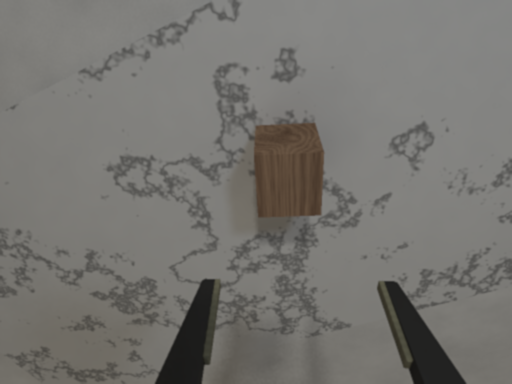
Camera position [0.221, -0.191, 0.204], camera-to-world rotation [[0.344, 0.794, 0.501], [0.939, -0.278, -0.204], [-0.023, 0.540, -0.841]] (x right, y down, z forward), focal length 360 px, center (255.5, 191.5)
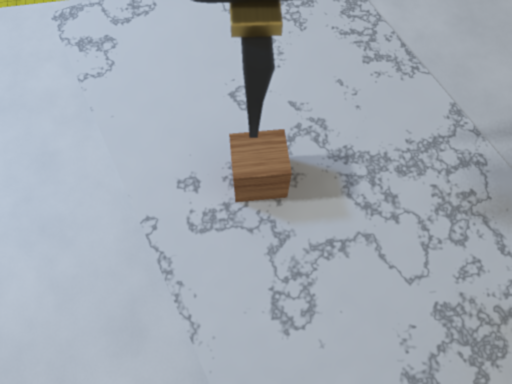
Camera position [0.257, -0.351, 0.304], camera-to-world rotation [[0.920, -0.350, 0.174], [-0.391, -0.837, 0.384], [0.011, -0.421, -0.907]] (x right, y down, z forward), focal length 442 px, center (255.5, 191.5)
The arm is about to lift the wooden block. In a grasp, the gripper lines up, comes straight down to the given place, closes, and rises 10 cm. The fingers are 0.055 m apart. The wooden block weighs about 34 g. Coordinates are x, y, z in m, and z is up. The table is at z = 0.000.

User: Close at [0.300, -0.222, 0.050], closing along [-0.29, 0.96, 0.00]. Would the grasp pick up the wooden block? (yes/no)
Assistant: no
